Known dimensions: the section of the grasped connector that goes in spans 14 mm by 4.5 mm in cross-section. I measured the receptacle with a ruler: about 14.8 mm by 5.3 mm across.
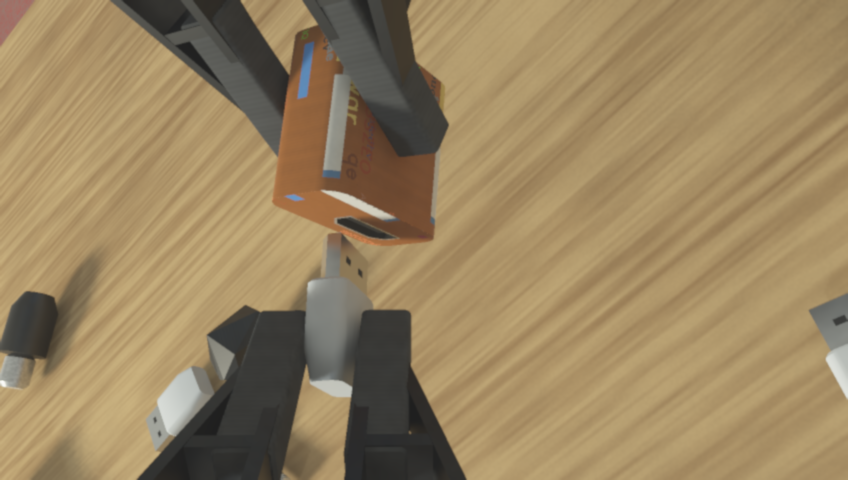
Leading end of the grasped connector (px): (344, 247)
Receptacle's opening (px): (364, 229)
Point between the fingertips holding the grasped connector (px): (336, 327)
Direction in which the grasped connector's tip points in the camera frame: [0.00, -0.91, 0.41]
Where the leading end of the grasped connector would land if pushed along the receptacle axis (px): (346, 226)
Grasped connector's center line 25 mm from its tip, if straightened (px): (329, 380)
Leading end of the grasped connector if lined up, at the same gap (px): (362, 249)
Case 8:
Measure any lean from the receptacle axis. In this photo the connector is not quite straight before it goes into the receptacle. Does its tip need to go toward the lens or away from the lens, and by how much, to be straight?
Toward the lens, 9°
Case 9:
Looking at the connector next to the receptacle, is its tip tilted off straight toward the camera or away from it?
Its tip is tilted off away from the camera.
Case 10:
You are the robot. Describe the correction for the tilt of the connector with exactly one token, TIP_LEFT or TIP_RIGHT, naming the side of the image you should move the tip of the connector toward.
TIP_RIGHT
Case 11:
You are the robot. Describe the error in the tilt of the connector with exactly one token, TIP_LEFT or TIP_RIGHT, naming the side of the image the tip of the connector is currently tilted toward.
TIP_LEFT
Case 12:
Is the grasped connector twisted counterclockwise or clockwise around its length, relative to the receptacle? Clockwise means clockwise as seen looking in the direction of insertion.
Clockwise
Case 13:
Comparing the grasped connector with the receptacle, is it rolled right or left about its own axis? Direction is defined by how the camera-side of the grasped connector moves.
Right
